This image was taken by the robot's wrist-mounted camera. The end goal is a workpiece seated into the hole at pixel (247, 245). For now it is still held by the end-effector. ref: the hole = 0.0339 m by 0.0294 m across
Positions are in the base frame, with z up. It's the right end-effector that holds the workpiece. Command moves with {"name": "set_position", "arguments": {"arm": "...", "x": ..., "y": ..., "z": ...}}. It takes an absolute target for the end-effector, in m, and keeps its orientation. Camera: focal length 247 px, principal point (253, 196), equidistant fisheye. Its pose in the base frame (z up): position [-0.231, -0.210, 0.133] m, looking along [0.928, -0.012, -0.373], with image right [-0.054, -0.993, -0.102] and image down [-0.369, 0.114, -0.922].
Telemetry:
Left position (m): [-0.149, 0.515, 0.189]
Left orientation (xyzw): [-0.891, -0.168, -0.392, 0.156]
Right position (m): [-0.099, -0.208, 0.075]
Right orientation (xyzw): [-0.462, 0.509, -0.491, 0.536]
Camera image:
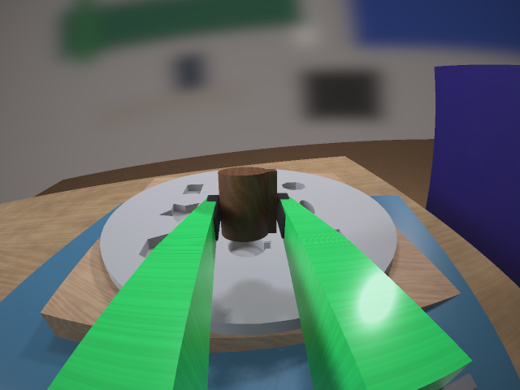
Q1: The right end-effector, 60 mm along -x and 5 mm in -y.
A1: {"name": "set_position", "arguments": {"arm": "right", "x": -0.159, "y": -0.213, "z": 0.075}}
